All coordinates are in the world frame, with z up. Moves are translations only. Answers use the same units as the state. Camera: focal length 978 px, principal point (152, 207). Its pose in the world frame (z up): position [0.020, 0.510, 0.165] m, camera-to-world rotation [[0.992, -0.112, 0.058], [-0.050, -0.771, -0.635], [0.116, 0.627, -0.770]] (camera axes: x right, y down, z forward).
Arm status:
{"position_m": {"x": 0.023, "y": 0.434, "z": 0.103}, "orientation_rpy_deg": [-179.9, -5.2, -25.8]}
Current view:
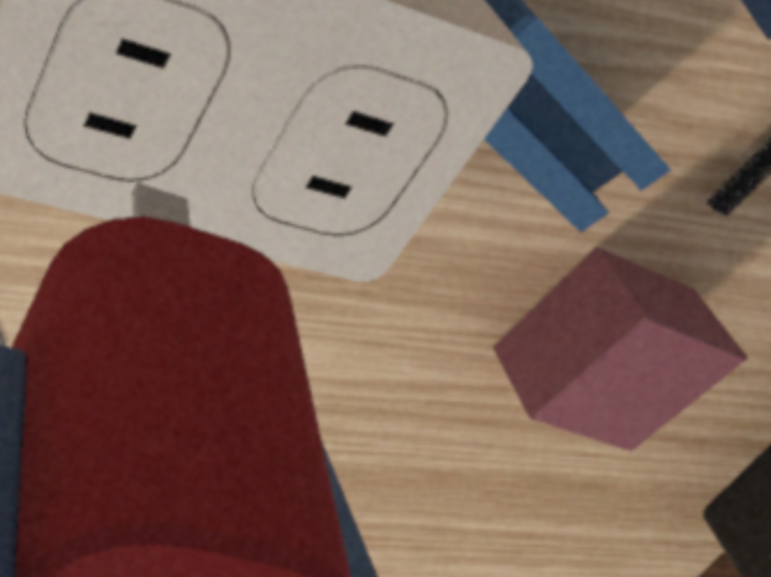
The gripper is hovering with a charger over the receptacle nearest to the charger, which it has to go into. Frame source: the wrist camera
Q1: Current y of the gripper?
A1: 0.434
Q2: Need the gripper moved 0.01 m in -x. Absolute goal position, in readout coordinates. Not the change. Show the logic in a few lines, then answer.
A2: Now at {"x": 0.023, "y": 0.434, "z": 0.103}
Move by {"x": -0.010, "y": 0.000, "z": 0.000}
x: 0.023 - 0.010 = 0.013
y: 0.434 + 0.000 = 0.434
z: 0.103 + 0.000 = 0.103
Answer: {"x": 0.013, "y": 0.434, "z": 0.103}
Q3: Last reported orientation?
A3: [-179.9, -5.2, -25.8]
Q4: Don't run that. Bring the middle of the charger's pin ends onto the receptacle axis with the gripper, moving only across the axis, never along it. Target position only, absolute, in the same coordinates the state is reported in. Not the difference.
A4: {"x": 0.024, "y": 0.435, "z": 0.103}
